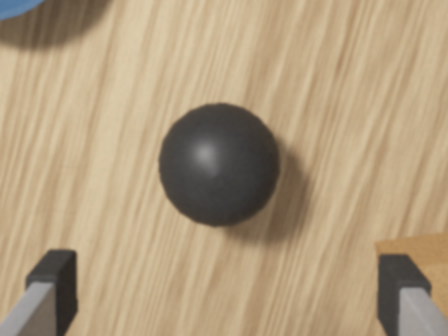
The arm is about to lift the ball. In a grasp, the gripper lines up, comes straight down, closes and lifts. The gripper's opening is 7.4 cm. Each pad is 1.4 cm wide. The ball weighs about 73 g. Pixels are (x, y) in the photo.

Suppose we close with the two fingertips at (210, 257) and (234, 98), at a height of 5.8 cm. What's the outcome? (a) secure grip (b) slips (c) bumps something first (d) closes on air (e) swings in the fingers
b
